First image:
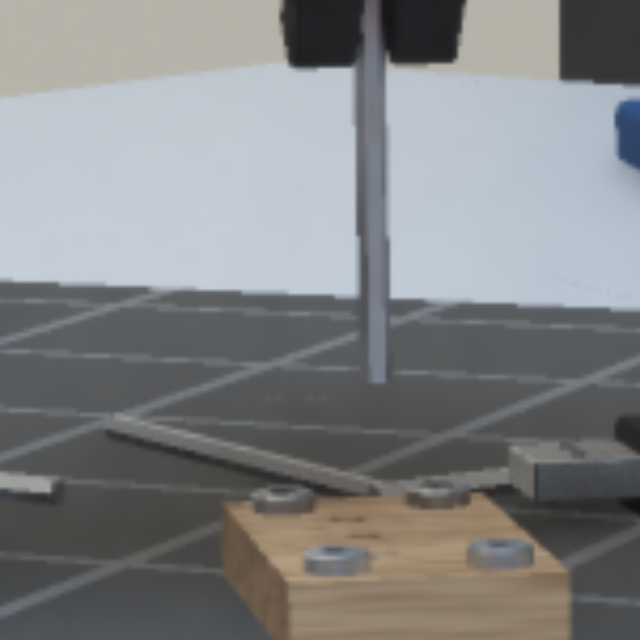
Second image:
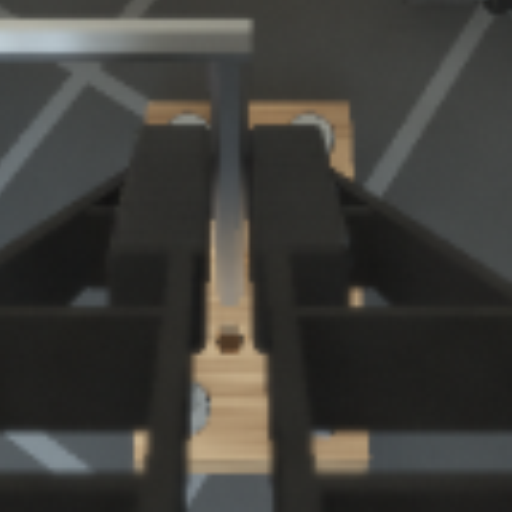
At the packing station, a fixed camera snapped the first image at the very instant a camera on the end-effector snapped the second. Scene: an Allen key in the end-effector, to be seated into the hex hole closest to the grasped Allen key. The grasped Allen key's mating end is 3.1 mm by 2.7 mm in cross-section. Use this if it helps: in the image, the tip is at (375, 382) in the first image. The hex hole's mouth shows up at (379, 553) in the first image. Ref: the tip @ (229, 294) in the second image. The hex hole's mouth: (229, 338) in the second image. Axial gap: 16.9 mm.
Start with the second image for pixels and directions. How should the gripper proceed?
It's lined up and straight, so guide it straight in.
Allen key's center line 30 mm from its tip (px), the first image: (369, 76)
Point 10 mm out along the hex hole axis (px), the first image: (377, 452)
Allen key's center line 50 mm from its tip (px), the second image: (229, 92)
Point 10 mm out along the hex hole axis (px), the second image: (229, 313)
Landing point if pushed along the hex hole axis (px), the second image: (229, 337)
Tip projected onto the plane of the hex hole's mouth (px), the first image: (378, 552)
